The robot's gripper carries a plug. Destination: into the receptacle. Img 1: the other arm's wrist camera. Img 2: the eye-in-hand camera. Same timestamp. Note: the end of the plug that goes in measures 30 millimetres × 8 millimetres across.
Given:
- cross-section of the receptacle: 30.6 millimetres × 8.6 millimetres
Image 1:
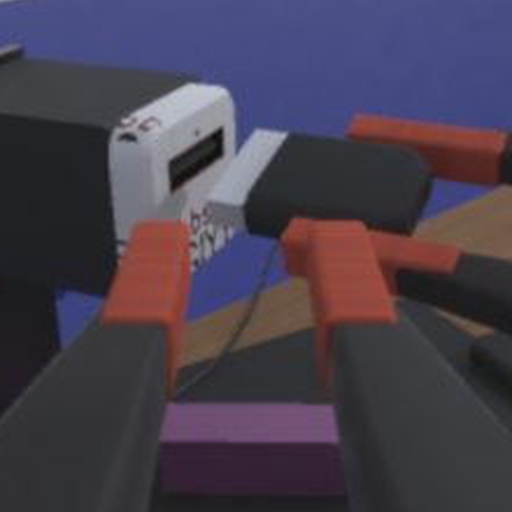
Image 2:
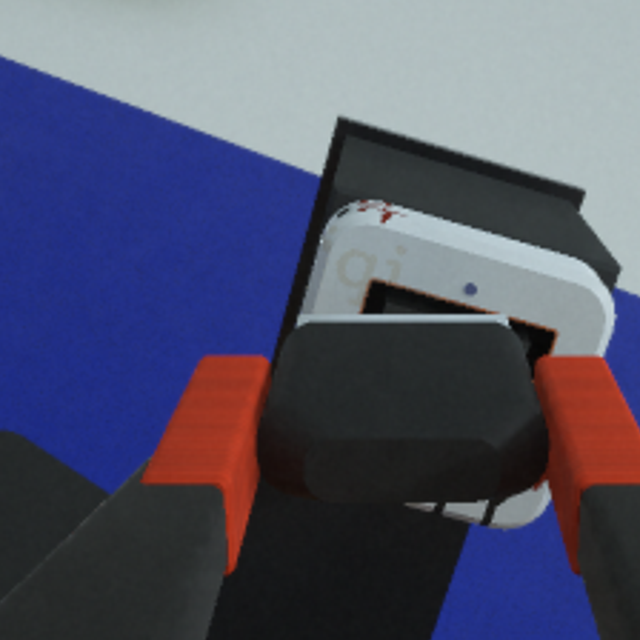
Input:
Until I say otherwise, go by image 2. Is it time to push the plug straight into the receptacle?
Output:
No. Turn the plug 16.5 degrees clockwise, as seen from its tail end. Move the plug 8.3 mm right and 4.1 mm farther from the camera. Then push it straight in.
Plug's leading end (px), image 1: (233, 175)
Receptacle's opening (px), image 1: (197, 158)
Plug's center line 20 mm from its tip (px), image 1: (308, 187)
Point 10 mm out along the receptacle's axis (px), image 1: (232, 163)
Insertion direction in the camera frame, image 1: [-0.91, -0.16, 0.39]
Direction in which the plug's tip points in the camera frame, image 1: [-0.90, -0.18, 0.39]
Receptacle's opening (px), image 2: (456, 331)
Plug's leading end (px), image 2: (402, 339)
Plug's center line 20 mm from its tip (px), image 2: (402, 385)
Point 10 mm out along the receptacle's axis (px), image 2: (460, 349)
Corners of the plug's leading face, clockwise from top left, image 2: (298, 313), (506, 313), (504, 365), (300, 365)
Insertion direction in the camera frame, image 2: [-0.01, -0.34, 0.94]
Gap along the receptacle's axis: 15.0 mm
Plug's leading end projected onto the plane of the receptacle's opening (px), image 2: (401, 311)
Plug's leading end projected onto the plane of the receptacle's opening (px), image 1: (180, 167)
